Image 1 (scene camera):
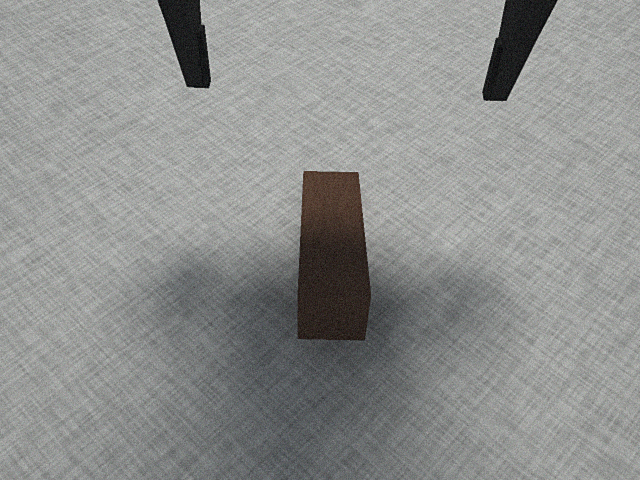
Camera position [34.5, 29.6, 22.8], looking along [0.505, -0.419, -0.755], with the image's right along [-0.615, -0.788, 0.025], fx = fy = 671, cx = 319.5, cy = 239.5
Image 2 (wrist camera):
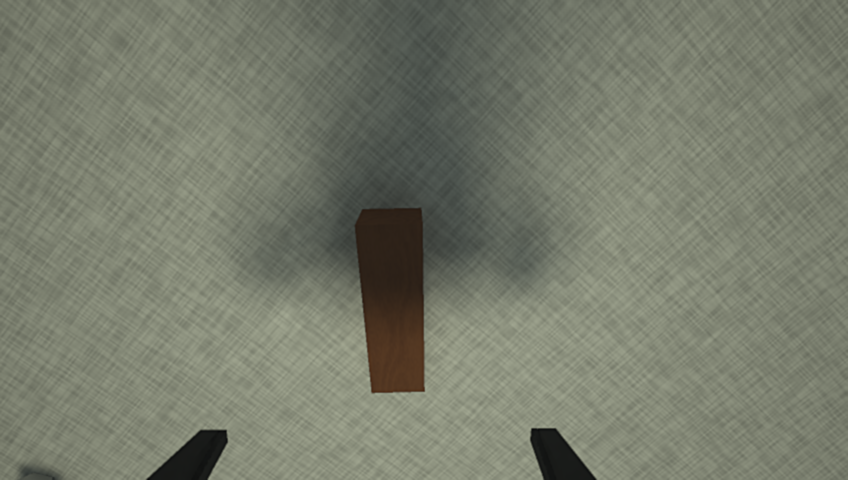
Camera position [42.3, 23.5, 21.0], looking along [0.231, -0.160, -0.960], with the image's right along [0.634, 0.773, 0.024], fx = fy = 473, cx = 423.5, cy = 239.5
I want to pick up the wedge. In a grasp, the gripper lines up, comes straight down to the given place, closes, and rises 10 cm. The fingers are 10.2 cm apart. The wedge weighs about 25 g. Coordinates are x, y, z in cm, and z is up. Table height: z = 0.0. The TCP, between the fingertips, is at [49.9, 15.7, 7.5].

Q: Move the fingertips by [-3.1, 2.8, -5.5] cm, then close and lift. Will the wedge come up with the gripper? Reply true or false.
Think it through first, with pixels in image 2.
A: Open fingertips: [271, 264] and [511, 265]
Their height above the table: 2.0 cm
Way in: clear.
The fingers overlap it by 0.5 cm from their tips.
Width at the pads: 2.6 cm
Once gripped, the pads press on it head-on.
Weight: about 25 g
Center of mass: [393, 287], 1.4 cm horizontally from the middle of where it's gripped
The pads can hold that.
Answer: true
